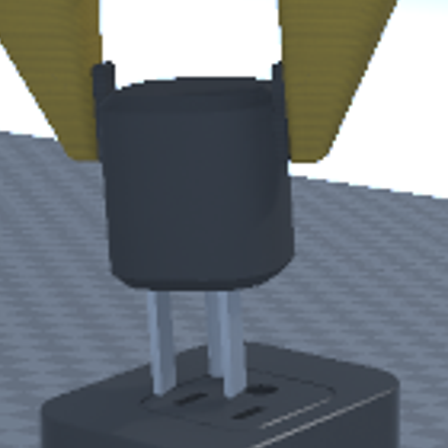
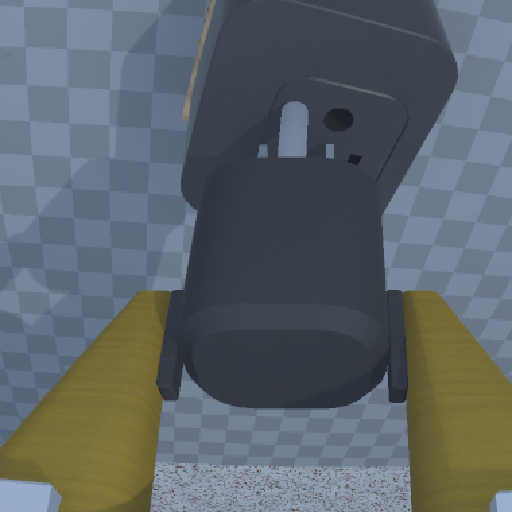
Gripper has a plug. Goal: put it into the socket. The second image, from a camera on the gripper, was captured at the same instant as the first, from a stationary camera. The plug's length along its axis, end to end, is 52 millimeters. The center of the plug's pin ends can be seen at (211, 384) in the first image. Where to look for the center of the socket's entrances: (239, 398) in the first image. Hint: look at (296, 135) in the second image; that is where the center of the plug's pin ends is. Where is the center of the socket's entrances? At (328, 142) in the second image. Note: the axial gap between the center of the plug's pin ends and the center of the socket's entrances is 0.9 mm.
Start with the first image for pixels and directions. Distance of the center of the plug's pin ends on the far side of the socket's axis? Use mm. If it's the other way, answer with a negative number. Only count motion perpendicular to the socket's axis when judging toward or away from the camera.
5.1
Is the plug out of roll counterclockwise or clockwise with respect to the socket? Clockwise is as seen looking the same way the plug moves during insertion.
Counterclockwise
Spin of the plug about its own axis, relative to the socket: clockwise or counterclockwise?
Counterclockwise
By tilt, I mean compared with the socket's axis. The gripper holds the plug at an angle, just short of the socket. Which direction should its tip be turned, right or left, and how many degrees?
Left, 3 degrees
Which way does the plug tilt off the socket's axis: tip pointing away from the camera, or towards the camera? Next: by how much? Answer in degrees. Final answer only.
Towards, 3°
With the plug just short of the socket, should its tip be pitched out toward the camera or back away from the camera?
Back away from the camera
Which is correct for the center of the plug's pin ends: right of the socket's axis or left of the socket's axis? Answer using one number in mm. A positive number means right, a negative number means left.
-4.6
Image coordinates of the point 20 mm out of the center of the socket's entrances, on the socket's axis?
(238, 284)
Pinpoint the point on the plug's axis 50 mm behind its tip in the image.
(192, 95)
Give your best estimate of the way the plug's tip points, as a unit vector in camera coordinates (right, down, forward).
[0.04, 0.98, 0.20]
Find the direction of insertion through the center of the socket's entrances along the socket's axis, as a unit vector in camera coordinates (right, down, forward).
[-0.02, 0.97, 0.24]
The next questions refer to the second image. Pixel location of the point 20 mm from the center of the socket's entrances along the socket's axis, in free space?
(335, 218)
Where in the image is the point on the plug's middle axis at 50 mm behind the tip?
(283, 364)
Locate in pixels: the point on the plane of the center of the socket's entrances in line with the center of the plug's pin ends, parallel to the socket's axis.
(296, 131)
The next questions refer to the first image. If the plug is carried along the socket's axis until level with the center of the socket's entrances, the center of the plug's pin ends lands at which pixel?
(211, 389)
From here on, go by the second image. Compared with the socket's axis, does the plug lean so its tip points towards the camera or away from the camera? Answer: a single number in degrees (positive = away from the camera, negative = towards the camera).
2
